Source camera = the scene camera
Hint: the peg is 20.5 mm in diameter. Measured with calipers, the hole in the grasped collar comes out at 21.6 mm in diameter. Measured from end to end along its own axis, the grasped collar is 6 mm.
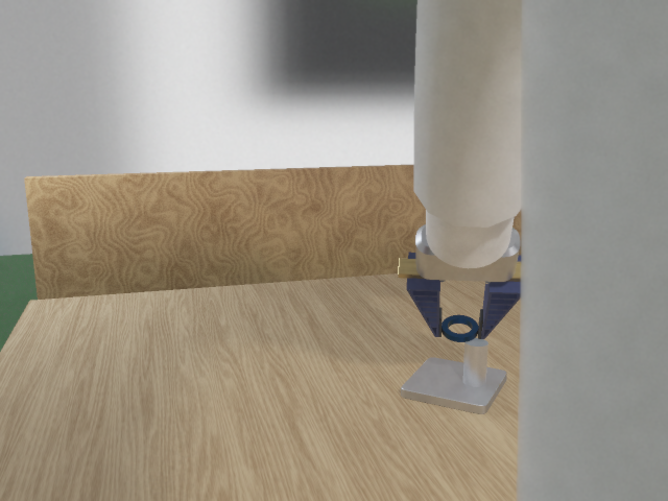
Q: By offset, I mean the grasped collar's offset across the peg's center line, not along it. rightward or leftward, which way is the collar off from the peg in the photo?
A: leftward
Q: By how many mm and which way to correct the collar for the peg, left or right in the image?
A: 15.2 mm right
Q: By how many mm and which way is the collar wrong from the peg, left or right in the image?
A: 15.2 mm left
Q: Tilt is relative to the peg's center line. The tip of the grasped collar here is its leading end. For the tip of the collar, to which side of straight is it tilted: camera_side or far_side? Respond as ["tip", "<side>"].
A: ["tip", "far_side"]
